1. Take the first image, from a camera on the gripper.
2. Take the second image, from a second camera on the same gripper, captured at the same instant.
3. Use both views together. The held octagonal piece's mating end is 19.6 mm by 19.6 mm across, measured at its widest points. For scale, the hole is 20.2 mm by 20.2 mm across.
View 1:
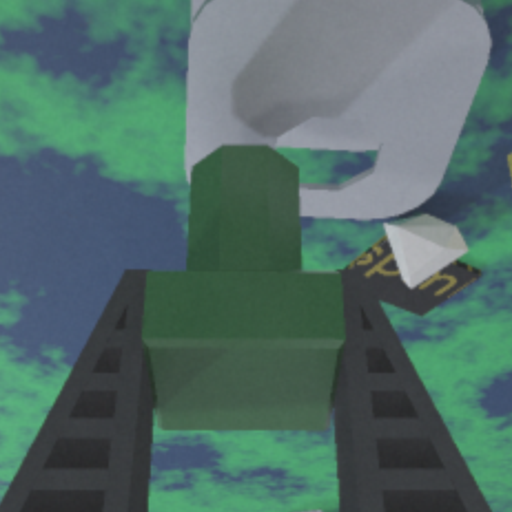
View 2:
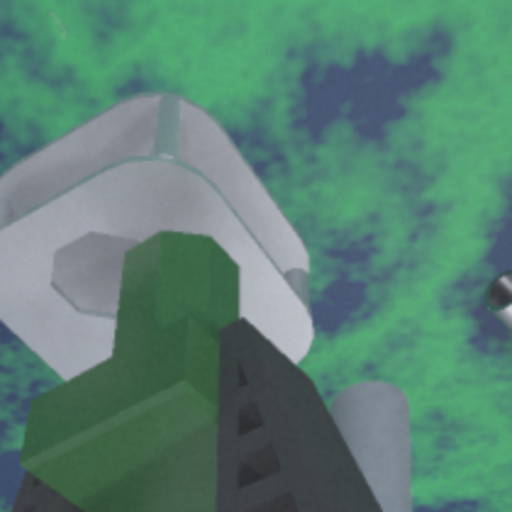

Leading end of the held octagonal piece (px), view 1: (245, 181)
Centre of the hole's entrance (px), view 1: (326, 155)
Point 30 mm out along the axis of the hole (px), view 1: (334, 281)
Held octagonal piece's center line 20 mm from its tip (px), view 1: (244, 267)
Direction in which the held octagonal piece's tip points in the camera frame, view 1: [0.01, -0.83, 0.56]
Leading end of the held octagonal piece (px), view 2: (179, 277)
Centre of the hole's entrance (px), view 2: (106, 277)
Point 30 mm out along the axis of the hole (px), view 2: (90, 398)
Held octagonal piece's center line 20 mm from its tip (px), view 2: (174, 360)
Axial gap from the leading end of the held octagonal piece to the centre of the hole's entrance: 9 mm
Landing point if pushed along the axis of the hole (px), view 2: (181, 245)
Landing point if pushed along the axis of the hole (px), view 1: (245, 147)
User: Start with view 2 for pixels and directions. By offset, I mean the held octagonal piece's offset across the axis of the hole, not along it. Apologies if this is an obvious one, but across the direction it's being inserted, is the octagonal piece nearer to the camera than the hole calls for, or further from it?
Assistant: nearer
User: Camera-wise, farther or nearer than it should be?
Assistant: Nearer
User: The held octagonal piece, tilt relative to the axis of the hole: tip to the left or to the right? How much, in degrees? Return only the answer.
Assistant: 0°
